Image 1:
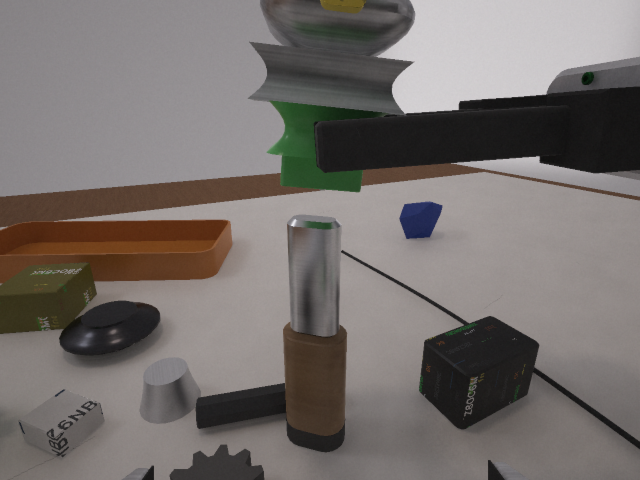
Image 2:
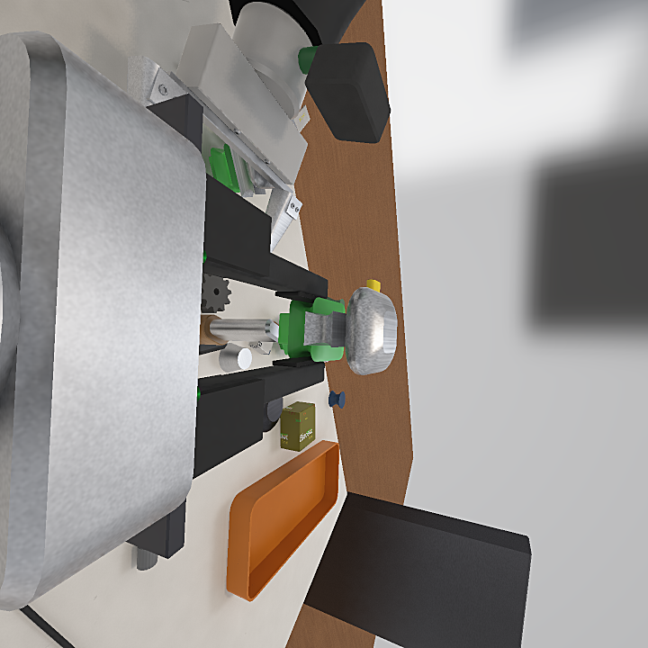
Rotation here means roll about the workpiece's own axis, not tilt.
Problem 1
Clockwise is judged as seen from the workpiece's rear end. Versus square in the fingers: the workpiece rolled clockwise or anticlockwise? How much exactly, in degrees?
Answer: 1° clockwise
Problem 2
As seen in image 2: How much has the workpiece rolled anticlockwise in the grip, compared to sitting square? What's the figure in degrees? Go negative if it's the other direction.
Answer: -1
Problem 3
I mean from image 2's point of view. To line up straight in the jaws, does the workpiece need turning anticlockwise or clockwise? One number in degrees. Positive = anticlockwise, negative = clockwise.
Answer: 1
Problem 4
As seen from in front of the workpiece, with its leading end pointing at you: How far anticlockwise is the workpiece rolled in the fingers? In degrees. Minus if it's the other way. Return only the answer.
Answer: 1
